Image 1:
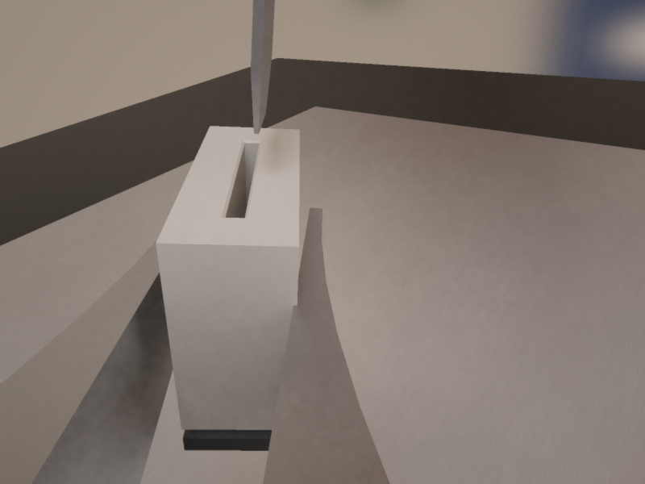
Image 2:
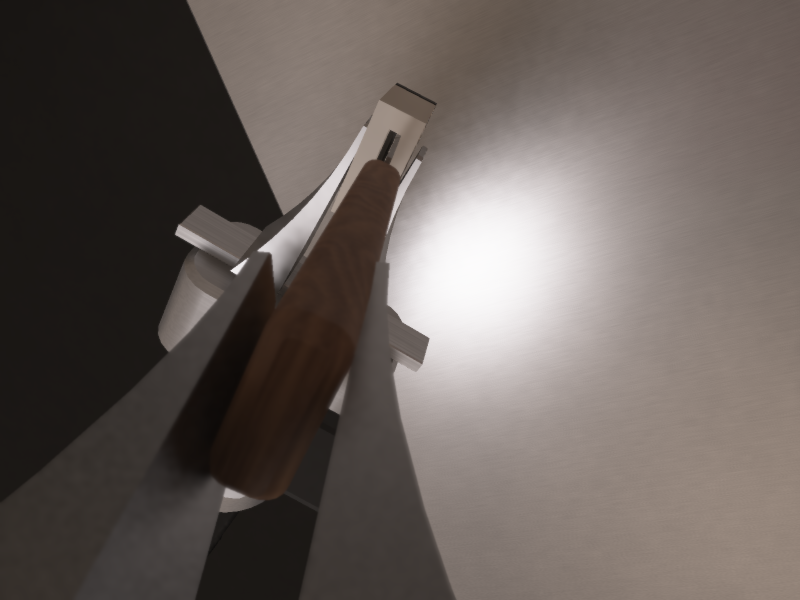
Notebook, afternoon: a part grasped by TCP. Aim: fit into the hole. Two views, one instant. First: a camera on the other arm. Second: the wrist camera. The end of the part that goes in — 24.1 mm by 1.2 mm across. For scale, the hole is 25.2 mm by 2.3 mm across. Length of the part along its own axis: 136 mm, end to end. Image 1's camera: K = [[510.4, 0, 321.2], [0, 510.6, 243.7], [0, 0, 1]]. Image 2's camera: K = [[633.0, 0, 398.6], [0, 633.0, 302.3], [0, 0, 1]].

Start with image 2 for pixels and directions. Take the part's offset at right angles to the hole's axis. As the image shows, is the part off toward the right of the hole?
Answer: Yes
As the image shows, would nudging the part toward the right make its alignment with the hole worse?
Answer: Yes
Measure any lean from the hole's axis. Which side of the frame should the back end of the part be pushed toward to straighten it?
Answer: Left
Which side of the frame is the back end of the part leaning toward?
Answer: Right
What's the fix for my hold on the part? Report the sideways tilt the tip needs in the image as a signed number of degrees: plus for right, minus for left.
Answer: 6°
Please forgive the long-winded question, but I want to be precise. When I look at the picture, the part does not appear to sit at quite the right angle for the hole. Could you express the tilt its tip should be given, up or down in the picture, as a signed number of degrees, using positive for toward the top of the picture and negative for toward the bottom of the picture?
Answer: +6°
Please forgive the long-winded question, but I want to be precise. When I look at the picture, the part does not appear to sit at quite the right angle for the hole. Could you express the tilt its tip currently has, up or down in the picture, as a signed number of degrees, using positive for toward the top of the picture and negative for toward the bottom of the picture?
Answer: -6°
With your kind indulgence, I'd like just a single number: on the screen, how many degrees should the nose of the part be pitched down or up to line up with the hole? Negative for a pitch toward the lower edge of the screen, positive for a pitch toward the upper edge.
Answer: +6°
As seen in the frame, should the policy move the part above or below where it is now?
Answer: Below
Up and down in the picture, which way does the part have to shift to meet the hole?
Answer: Down
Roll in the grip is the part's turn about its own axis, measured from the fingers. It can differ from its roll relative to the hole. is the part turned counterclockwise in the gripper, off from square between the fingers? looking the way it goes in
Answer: no
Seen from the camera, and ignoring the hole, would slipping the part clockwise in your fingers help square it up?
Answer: No
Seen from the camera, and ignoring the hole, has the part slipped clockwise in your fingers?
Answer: Yes
